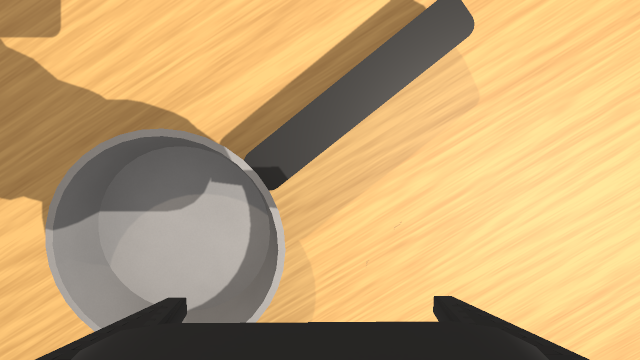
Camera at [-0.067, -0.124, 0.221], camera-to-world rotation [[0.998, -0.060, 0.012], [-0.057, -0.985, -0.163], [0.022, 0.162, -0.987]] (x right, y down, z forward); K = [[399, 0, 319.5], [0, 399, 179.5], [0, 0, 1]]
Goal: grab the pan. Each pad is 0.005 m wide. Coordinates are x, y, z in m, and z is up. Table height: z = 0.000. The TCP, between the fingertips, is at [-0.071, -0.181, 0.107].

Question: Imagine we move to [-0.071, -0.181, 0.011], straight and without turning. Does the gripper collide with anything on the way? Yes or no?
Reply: No
